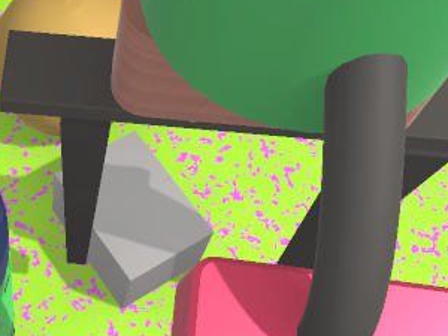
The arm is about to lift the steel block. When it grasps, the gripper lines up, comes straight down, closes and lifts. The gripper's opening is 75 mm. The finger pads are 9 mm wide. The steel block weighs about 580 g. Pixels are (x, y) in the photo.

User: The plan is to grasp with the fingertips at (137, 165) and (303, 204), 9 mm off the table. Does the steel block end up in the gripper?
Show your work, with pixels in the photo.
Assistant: Way in: a finger hits the steel block at (132, 132).
Answer: No.
